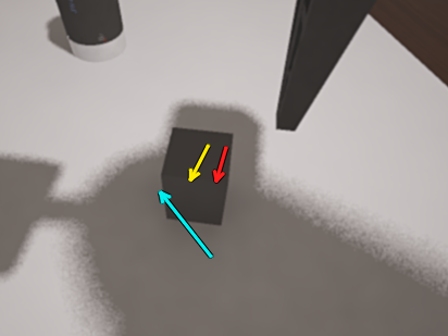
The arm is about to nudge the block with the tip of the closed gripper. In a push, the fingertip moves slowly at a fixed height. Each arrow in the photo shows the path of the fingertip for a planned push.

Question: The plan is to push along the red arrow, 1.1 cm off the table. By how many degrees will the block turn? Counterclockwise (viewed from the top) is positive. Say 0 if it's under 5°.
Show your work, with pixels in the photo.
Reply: The push goes from [226, 147] to [216, 180].
In the photo, it goes mostly down.
The center of mass is at [198, 178]. Projected to the push's height, it's at [197, 188].
The push's line passes right of the center of mass.
Pushing down, right of the center of mass, turns it clockwise.
Answer: -26
